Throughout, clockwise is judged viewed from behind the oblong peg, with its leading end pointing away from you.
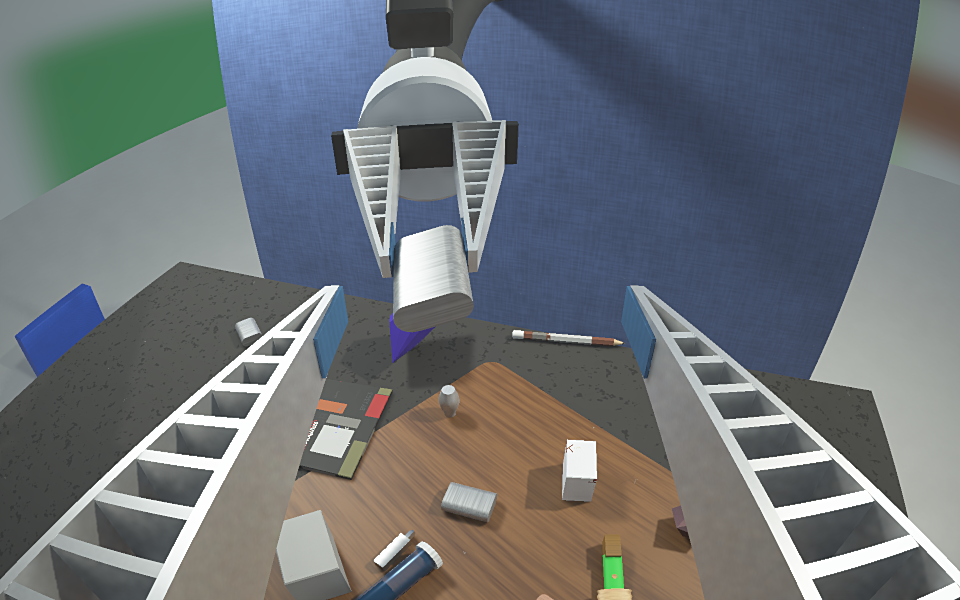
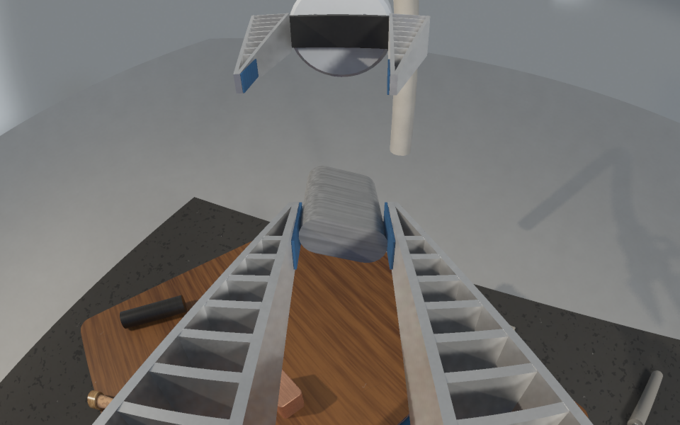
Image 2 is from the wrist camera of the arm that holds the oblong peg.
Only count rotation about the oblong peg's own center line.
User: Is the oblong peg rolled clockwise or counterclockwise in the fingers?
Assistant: clockwise
